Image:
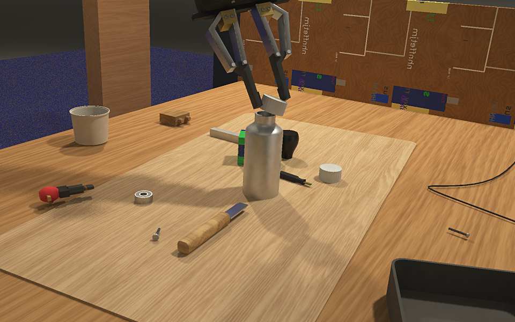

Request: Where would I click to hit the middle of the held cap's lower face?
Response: (270, 111)
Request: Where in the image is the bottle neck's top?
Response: (265, 113)
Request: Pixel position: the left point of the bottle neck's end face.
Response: (255, 112)
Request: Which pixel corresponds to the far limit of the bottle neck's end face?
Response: (265, 110)
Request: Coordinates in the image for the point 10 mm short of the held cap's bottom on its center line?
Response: (273, 103)
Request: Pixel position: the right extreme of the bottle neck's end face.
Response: (275, 113)
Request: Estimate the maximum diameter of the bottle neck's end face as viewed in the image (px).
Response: 20
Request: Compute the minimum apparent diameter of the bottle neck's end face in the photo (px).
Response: 5
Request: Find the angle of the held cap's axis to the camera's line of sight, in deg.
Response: 82
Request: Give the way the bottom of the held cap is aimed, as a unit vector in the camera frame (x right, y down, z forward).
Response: [-0.35, 0.91, 0.23]
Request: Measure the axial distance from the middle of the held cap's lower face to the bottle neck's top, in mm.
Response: 5.1
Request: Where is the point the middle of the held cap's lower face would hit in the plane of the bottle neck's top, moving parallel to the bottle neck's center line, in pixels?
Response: (270, 115)
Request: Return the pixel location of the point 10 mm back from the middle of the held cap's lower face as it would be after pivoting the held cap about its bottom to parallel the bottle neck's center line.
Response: (271, 103)
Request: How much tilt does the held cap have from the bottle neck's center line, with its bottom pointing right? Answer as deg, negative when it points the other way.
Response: -17
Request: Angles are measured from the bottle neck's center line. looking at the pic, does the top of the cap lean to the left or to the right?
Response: right
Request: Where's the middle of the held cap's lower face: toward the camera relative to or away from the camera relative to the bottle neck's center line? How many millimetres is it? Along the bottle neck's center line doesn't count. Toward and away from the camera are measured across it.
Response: Unclear from this view: probably between 19.0 mm toward and 1.0 mm away. A closer look or another angle would help.
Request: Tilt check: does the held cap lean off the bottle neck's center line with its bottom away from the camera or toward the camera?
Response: Toward
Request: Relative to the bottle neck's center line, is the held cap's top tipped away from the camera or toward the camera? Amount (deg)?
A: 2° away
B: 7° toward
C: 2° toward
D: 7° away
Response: D
